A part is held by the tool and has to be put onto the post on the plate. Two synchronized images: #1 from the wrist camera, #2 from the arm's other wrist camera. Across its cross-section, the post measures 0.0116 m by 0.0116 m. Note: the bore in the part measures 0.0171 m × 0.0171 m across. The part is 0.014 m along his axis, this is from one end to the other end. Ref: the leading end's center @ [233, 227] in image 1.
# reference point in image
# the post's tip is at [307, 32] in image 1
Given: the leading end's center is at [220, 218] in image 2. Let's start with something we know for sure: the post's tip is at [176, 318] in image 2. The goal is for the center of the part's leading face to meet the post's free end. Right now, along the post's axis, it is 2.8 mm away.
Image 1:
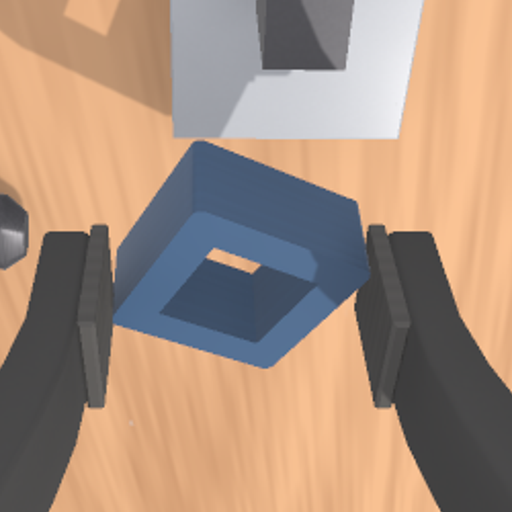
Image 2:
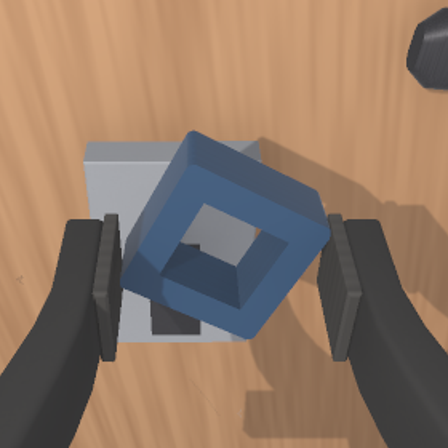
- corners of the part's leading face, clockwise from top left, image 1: [196, 135], [361, 201], [263, 301], [113, 252]
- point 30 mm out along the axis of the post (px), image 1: [334, 160]
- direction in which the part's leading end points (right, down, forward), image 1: [0.00, -0.75, 0.67]
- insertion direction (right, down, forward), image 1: [0.01, -0.64, 0.77]
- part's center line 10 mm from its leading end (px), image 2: [222, 246]
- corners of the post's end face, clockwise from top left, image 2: [149, 301], [201, 301], [200, 334], [151, 335]
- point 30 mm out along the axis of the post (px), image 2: [174, 433]
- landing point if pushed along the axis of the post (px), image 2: [219, 209]
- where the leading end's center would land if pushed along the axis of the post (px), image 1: [233, 216]

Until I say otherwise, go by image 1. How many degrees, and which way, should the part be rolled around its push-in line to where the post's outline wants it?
28° counterclockwise.

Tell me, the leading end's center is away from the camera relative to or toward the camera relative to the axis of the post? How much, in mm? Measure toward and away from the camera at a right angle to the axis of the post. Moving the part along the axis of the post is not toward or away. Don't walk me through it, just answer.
away, 30.7 mm

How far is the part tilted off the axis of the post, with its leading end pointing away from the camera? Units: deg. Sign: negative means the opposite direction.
-8

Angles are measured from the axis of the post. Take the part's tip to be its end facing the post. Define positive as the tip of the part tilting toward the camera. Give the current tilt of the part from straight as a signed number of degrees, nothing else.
8

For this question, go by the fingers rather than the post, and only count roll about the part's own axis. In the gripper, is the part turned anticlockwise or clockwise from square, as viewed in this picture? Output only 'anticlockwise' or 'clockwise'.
clockwise

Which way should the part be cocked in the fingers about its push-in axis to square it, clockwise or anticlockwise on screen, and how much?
anticlockwise, 28°
